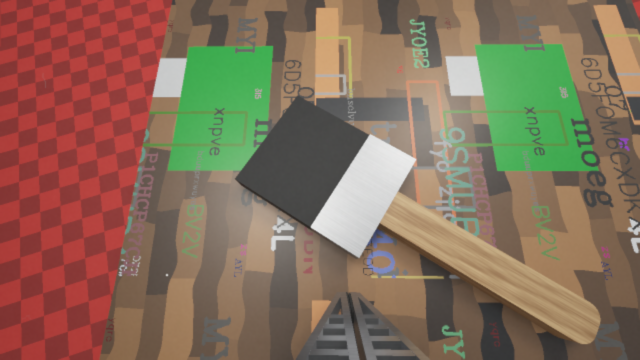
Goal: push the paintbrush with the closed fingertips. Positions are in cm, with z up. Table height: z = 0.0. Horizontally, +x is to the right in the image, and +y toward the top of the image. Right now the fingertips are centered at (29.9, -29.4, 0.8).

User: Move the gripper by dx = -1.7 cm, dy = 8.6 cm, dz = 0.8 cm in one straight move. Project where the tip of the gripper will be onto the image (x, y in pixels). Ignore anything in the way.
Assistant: (310, 118)

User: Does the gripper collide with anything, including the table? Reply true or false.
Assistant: true
